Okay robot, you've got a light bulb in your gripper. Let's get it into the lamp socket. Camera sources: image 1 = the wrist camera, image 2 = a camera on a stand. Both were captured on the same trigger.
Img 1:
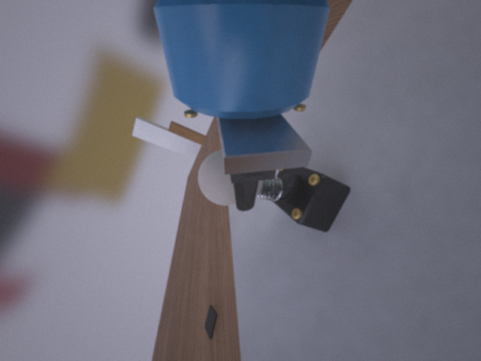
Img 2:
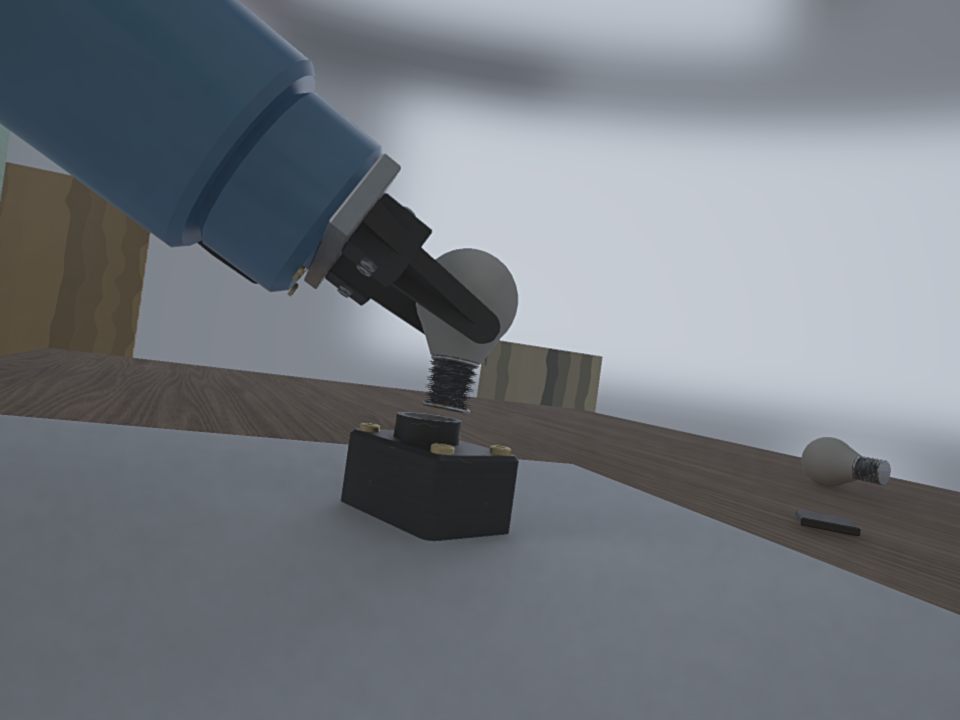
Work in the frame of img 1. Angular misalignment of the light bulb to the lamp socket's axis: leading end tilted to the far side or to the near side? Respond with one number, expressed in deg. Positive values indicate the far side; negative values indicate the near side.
1
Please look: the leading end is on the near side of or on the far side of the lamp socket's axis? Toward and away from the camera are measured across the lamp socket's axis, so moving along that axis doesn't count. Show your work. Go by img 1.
Img 1: leading end at (276, 189), lamp socket at (283, 185)
Img 2: leading end at (445, 409), lamp socket at (429, 416)
Let g be the gap along the axis, d the offset away from img 1's camera, and s the offset downward in img 1
s ≈ 4.7 mm
In img 1 it looks 3.7 mm out along the axis: 0.82 g + 0.57 d - 0.01 s = 3.7
In img 2 it looks 3.1 mm out along the axis: 1.0 g - 0.06 d + 0.06 s = 3.1
Solving: g = 3.0 mm, d = 2.3 mm
=> far side
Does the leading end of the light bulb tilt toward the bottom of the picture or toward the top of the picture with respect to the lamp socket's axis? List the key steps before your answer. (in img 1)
Leading end at (276, 189)
50 mm back along its center line: (207, 173)
If it were straight, that would be at (209, 164)
The difference has a component of 9.1 px toward the bottom of the picture
At about 1.67 px/mm, that's 9.1 / 1.67 = 5.4 mm
Its back end leans asin(5.4 / 50) = 6° that way, so its leading end points toward the top of the picture
=> up
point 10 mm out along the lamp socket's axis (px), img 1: (272, 180)
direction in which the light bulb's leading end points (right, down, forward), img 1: [0.90, 0.22, 0.38]
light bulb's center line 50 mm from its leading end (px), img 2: (474, 264)
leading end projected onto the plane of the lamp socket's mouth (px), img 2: (444, 418)
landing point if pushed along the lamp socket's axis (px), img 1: (279, 190)
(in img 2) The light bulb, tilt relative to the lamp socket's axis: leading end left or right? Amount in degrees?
left, 3°
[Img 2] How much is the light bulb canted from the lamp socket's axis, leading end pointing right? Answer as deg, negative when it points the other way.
-3
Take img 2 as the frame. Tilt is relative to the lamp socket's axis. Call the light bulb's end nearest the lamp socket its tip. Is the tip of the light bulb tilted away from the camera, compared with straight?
No
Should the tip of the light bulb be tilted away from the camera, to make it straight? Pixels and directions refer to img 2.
Yes
